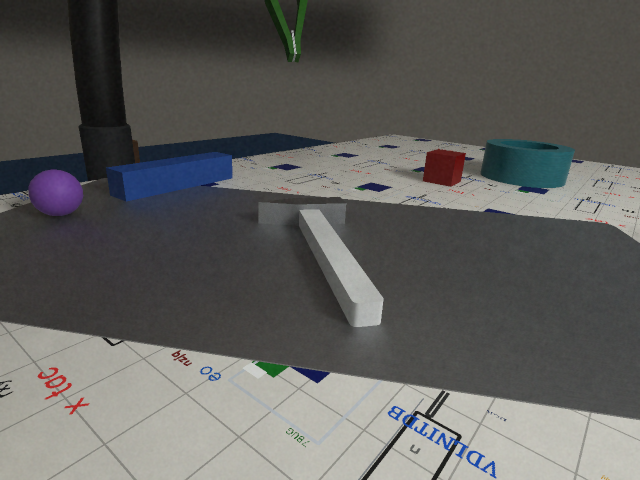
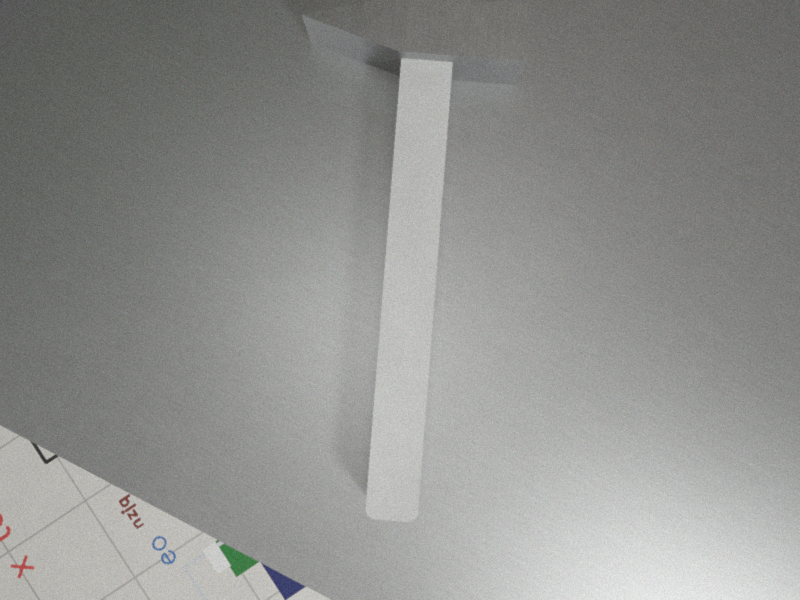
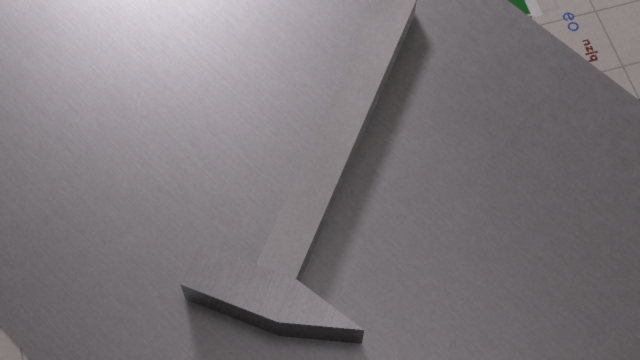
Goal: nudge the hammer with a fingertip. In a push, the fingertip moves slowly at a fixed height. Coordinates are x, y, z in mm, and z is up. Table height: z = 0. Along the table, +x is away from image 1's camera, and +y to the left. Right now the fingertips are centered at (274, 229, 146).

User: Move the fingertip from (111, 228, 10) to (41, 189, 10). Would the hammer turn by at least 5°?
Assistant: No.
